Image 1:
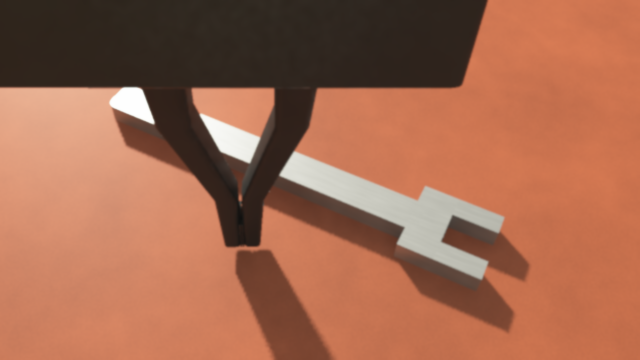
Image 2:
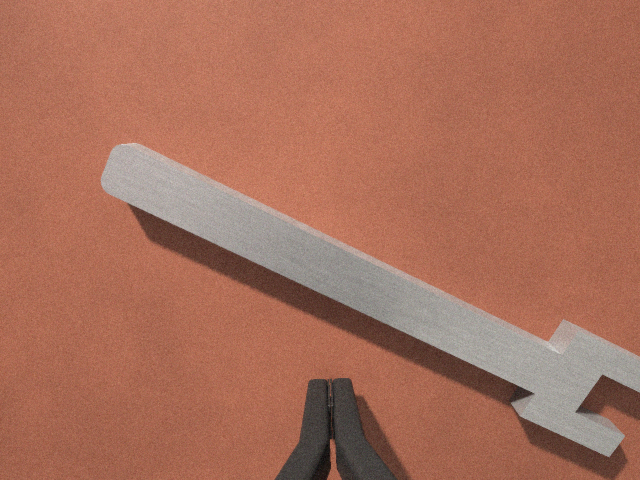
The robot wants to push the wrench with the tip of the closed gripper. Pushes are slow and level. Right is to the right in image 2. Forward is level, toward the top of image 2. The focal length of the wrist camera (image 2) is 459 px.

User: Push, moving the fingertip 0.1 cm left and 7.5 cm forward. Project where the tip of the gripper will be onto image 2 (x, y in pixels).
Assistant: (330, 174)

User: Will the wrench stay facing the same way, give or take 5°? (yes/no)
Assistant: no
